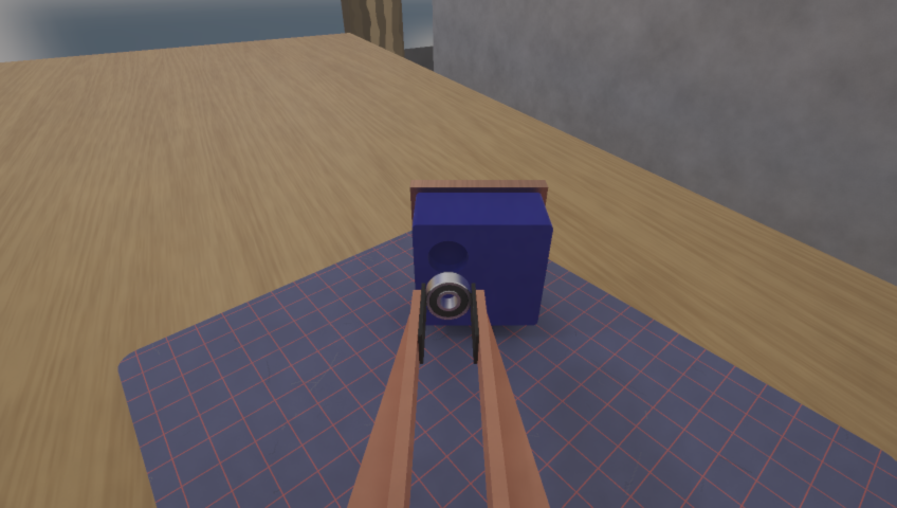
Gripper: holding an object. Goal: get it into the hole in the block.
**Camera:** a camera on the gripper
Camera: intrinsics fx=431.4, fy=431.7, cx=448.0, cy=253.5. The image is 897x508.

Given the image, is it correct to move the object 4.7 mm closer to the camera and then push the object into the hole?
No. That move goes the wrong way. Swing the object's back end 2° left and 7° farther from the camera, pivoting on its leading end. Shift the object 4.7 mm farther from the camera. Then push it straight in.
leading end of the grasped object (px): (448, 291)
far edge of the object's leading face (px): (448, 309)
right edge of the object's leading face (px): (470, 291)
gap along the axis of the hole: 29.6 mm
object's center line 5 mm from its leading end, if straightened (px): (448, 299)
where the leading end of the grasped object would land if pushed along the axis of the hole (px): (448, 249)
